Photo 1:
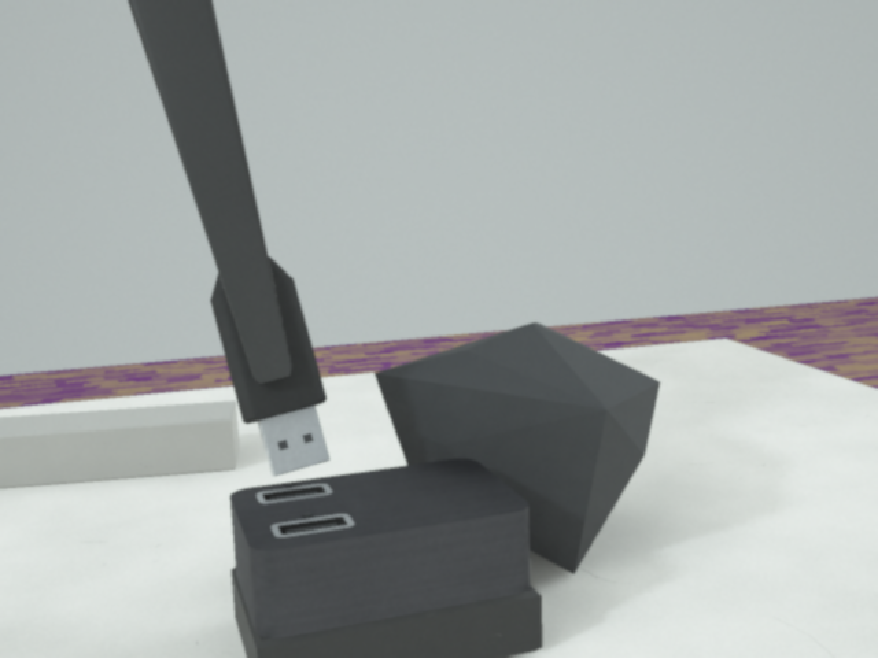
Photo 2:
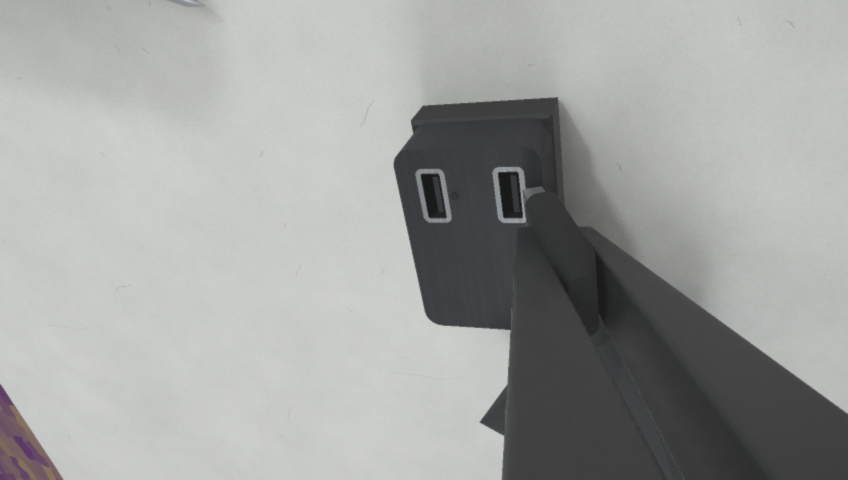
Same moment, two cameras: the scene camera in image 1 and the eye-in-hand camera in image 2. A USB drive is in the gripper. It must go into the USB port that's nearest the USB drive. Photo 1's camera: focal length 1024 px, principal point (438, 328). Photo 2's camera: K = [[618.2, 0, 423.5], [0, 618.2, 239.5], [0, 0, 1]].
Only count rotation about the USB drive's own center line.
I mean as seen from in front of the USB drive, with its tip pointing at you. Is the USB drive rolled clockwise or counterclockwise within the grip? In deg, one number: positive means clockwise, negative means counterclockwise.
9

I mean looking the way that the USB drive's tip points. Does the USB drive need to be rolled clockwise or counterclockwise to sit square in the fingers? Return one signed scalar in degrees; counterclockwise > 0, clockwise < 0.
-9

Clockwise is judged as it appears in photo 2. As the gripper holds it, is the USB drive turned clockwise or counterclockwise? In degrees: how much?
9 degrees counterclockwise

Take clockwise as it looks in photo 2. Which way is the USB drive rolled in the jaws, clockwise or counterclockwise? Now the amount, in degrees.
9 degrees counterclockwise
